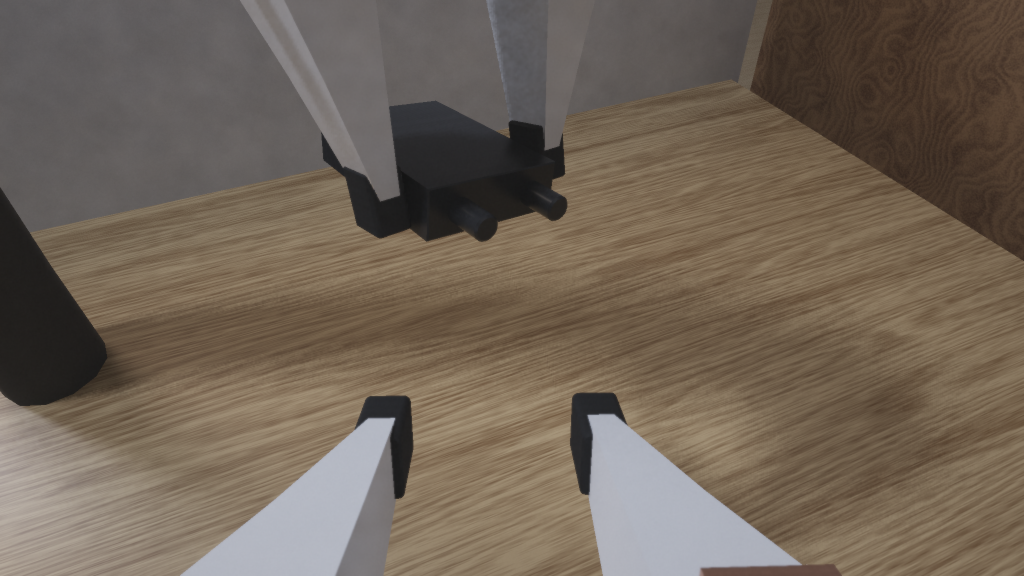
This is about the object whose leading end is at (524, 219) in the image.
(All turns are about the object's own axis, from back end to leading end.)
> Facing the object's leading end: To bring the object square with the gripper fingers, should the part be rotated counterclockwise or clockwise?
Counterclockwise
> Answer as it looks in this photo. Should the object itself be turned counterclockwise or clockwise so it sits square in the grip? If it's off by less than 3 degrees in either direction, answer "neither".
Counterclockwise
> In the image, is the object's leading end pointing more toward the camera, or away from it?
Toward
